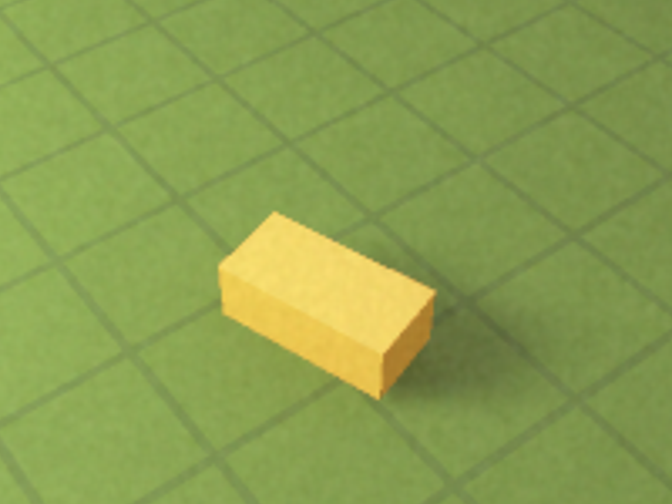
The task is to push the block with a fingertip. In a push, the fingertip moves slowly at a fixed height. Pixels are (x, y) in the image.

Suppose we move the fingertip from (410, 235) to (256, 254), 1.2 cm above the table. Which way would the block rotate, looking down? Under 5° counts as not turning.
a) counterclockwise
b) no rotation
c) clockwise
a
